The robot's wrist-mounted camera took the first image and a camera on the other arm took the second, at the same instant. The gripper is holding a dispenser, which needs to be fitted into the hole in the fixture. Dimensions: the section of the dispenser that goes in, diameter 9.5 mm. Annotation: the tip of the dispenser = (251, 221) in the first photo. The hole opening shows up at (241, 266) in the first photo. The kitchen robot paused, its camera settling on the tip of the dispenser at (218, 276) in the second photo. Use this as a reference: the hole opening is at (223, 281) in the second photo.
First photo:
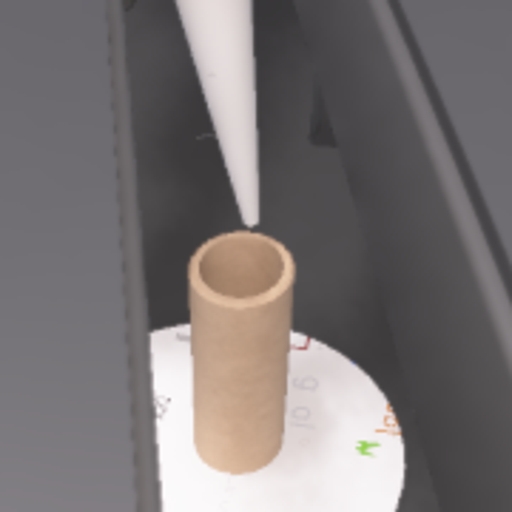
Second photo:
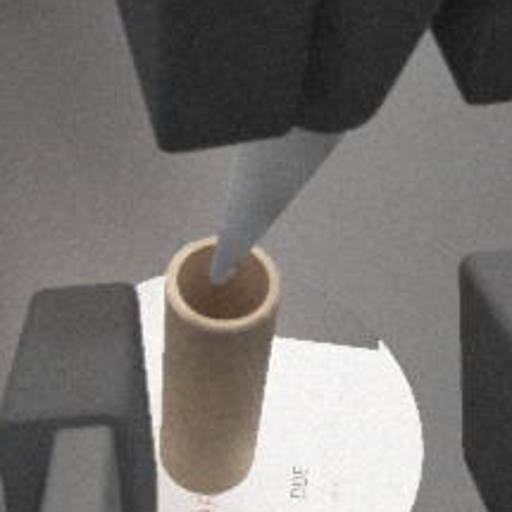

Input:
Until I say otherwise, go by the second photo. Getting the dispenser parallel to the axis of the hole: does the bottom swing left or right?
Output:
Right

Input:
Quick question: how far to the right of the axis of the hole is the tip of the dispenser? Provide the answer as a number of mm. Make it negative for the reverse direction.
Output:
-0.6

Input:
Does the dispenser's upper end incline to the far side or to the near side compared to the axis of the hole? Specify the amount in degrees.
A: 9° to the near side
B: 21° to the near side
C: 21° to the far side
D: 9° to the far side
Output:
A

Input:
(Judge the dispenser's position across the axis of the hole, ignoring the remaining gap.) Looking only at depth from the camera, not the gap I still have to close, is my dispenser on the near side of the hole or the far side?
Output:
It's on the near side.

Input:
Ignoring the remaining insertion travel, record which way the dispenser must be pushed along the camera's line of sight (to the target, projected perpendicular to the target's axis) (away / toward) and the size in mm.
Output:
Away, 3.0 mm
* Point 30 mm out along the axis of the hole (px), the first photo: (241, 79)
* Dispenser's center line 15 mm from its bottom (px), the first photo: (234, 117)
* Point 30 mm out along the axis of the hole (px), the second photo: (241, 89)
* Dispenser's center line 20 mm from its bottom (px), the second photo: (263, 183)
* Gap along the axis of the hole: 5.2 mm
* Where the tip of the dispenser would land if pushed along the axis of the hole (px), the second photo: (215, 304)
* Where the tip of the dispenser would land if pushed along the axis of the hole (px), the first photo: (251, 249)

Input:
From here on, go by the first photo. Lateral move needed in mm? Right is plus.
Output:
-1.1 mm
